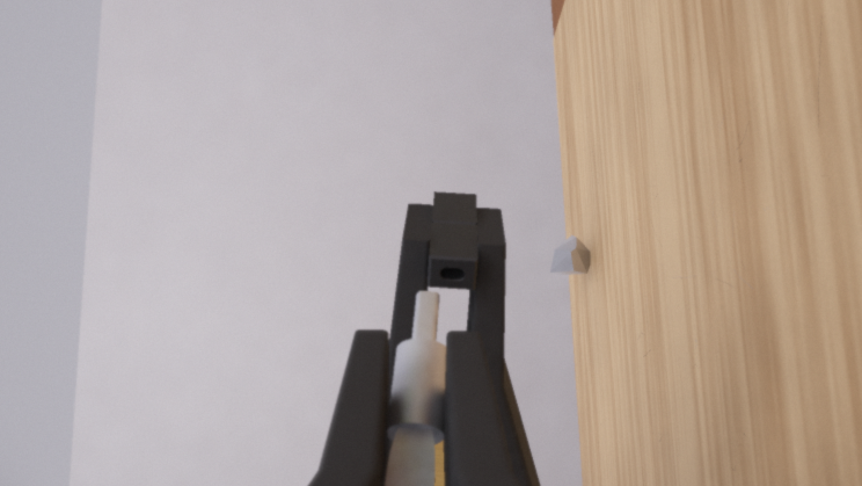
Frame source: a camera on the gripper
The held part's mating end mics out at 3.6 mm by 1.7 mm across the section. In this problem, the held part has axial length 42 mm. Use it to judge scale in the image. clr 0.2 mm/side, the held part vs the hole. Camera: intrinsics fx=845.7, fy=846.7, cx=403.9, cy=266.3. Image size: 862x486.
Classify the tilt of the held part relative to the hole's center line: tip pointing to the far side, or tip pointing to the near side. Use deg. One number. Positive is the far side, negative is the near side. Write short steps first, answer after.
Tip at (428, 294)
30 mm back along its center line: (412, 463)
If it were straight, that would be at (419, 419)
The difference has a component of 50.1 px to the far side
At about 6.04 px/mm, that's 50.1 / 6.04 = 8.3 mm
Its back end leans asin(8.3 / 30) = 16° that way, so its tip points to the near side
=> -16
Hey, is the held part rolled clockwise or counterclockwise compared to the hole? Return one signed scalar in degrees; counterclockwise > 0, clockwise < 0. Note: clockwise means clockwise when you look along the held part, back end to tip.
2
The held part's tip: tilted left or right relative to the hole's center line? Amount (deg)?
Right, 1°
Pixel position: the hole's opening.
(452, 274)
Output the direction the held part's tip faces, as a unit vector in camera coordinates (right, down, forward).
[0.09, -0.71, 0.70]
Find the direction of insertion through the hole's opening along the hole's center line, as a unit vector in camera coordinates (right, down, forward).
[0.06, -0.49, 0.87]
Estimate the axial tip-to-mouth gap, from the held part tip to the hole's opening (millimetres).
6.0 mm
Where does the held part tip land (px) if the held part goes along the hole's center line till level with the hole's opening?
(429, 275)
